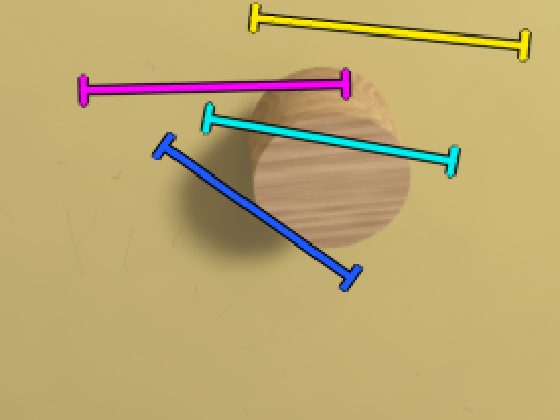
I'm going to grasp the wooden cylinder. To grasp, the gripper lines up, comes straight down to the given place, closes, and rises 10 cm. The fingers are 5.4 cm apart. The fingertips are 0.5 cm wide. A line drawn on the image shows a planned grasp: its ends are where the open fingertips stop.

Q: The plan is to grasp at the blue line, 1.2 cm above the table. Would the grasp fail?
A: Yes.
